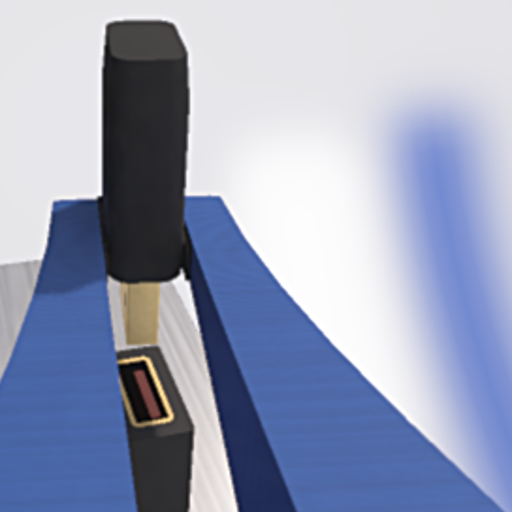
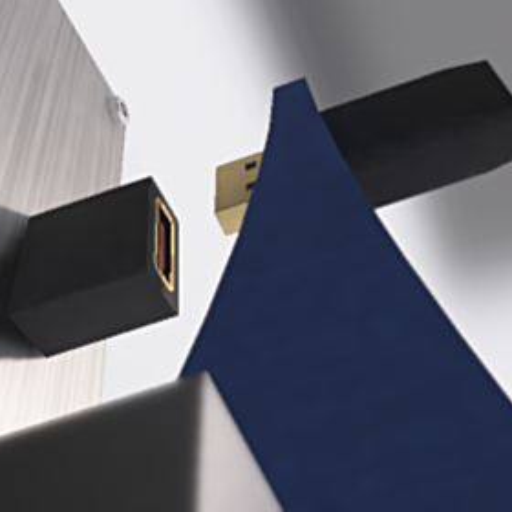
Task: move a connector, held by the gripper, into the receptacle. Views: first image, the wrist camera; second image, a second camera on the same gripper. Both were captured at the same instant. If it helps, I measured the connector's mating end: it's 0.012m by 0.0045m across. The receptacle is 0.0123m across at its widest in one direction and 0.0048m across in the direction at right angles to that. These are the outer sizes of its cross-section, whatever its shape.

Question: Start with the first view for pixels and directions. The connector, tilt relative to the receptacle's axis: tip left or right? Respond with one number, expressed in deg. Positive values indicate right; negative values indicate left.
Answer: -0.1
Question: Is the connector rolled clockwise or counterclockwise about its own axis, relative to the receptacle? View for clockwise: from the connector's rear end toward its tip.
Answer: Clockwise
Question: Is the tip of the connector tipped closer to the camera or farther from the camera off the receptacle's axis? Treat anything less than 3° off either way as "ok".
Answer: ok
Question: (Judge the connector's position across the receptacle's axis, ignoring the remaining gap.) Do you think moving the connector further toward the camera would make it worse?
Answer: No
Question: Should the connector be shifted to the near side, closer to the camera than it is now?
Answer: Yes
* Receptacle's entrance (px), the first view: (141,390)
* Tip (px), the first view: (138,319)
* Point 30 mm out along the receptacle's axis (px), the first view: (146,208)
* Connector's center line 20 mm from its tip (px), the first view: (141,199)
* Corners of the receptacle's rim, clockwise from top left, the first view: (114,364), (145,359), (169,418), (136,424)
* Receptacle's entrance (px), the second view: (164,242)
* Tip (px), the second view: (219,200)
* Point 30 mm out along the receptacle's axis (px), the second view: (371,174)
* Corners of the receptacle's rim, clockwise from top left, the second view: (158,200), (171,222), (170,288), (156,265)
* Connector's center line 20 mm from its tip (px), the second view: (351,156)
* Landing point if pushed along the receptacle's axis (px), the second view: (167,217)
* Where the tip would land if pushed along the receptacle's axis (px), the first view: (137,362)
